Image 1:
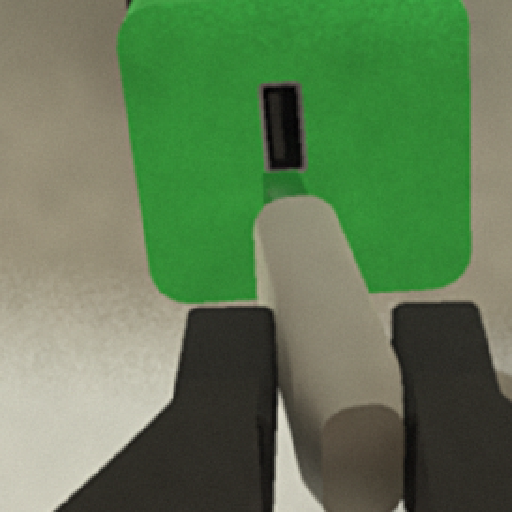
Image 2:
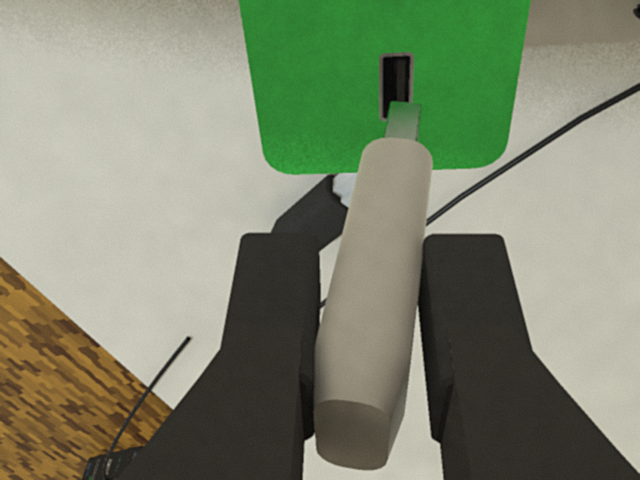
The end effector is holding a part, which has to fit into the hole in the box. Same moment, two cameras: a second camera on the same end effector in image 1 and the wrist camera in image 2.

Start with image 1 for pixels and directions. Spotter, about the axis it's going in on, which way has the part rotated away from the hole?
Clockwise

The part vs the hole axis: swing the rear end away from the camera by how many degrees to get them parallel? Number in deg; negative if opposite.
1

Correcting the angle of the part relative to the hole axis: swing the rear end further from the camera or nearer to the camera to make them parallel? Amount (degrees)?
further, 1°

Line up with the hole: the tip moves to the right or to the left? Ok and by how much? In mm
left, 0.4 mm

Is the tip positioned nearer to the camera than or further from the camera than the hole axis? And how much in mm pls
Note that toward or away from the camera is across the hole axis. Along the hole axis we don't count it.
further, 3.3 mm

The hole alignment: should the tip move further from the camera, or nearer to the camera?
nearer
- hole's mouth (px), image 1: x=283, y=128
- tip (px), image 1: x=281, y=215
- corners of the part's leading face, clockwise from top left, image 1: x=261, y=171, x=298, y=168, x=301, y=257, x=265, y=260
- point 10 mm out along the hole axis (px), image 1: x=281, y=156
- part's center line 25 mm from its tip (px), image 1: x=314, y=316
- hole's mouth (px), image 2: x=396, y=88
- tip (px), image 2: x=403, y=136
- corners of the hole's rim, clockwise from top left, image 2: x=382, y=56, x=410, y=55, x=408, y=117, x=382, y=118
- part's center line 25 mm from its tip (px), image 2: x=383, y=251
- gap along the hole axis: 20.3 mm
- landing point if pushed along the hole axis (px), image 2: x=396, y=70
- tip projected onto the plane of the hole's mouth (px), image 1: x=284, y=150
